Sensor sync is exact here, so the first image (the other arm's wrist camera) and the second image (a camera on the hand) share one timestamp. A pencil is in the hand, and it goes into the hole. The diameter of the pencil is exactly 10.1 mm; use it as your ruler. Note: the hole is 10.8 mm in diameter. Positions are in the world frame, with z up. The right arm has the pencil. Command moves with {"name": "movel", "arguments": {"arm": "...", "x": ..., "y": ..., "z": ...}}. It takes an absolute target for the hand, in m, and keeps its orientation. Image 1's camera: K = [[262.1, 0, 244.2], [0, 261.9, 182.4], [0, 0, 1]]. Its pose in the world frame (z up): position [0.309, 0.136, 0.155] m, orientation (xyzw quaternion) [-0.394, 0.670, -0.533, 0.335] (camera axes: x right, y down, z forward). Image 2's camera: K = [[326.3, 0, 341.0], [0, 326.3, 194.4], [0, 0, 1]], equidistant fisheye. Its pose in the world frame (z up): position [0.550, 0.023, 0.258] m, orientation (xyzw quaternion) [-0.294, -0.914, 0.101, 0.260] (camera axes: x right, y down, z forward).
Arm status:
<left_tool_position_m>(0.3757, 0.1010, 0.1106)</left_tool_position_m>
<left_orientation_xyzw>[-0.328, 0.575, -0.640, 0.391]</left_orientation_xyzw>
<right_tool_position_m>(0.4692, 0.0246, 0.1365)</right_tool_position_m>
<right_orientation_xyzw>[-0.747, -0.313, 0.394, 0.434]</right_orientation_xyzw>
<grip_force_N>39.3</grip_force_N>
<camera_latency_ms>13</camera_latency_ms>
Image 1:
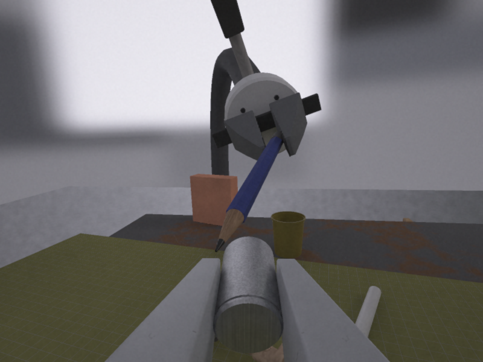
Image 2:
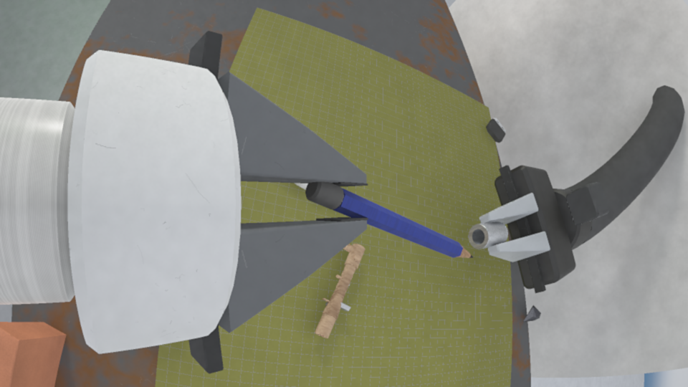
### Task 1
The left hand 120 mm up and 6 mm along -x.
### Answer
{"name": "movel", "arguments": {"arm": "left", "x": 0.3697, "y": 0.1010, "z": 0.2306}}
